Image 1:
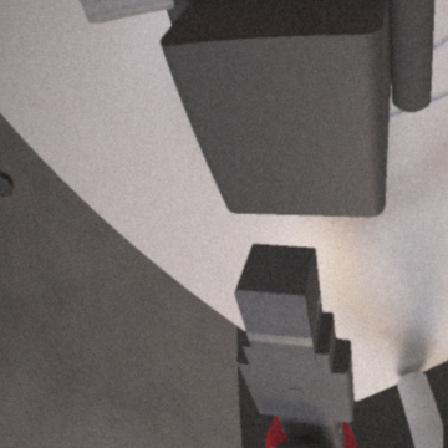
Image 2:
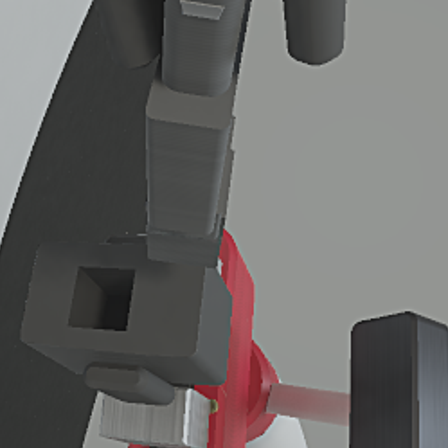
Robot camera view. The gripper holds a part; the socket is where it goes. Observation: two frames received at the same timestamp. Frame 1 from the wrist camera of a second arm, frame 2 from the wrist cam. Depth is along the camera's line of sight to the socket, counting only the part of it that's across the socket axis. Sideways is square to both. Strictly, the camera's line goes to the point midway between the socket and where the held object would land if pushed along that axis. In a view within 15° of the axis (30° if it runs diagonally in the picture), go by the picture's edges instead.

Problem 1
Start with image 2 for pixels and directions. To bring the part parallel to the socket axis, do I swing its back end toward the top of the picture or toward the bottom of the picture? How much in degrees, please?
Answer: Down, 2 degrees
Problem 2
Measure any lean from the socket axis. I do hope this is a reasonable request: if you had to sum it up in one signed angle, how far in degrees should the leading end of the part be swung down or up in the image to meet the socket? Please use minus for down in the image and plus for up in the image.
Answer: +2°
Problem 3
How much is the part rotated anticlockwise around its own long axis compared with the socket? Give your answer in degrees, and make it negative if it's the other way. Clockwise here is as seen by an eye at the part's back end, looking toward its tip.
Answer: 0
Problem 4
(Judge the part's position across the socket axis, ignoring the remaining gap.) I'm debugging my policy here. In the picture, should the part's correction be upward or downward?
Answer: Downward
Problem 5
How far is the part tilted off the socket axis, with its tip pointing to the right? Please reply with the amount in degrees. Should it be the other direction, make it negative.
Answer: -16
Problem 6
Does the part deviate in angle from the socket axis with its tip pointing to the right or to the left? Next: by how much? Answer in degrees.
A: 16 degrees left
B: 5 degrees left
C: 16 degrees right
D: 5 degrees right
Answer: A
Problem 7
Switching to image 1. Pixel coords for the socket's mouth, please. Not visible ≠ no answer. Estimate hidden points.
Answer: [325, 114]
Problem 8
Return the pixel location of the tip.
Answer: [276, 267]
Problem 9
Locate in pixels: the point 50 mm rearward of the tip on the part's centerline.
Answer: [301, 385]
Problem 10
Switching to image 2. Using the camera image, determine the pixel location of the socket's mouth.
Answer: [101, 298]
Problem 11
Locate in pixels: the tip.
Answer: [186, 234]
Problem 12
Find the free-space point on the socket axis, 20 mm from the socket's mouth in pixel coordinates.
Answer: [69, 268]
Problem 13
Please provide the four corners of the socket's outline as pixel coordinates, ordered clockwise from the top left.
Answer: [78, 266], [135, 269], [126, 331], [67, 326]
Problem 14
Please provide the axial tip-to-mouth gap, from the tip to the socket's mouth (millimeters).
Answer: 19.0 mm
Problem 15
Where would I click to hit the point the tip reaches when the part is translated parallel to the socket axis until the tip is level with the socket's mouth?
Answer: [205, 266]
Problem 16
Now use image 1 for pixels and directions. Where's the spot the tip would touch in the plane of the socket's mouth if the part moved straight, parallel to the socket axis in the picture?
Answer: [252, 213]
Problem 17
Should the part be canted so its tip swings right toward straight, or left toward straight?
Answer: Left
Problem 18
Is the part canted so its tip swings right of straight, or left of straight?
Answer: Right
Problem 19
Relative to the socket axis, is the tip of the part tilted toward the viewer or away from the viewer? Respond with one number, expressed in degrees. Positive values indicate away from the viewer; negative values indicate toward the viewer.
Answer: 14
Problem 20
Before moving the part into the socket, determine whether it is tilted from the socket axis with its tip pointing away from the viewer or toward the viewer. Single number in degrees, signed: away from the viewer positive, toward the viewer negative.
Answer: 14
